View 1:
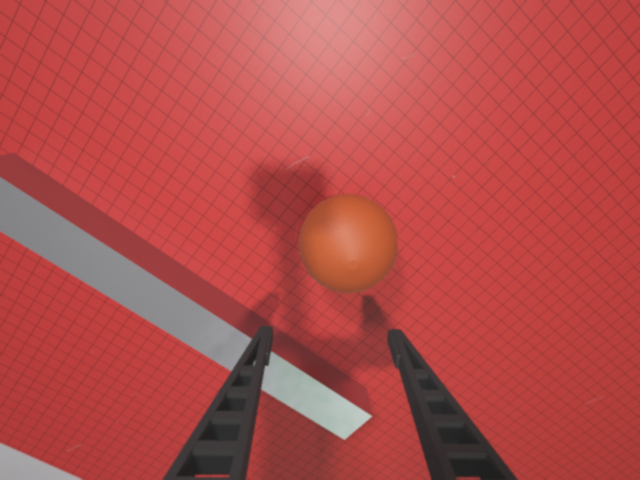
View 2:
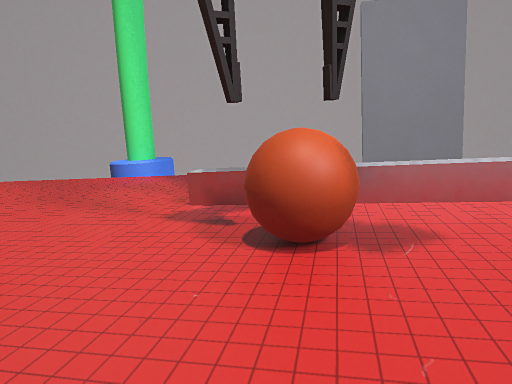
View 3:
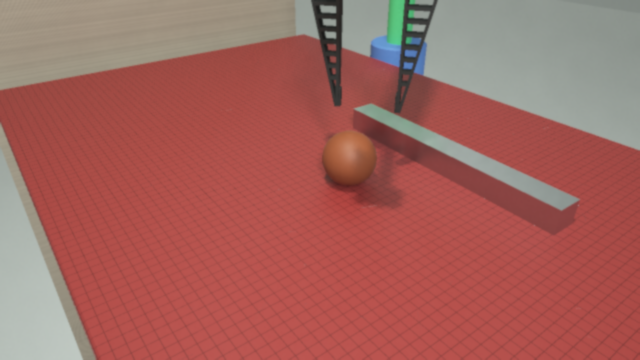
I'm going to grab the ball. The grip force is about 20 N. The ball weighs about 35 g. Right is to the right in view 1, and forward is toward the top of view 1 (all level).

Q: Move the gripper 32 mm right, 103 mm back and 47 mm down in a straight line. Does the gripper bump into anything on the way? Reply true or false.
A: true
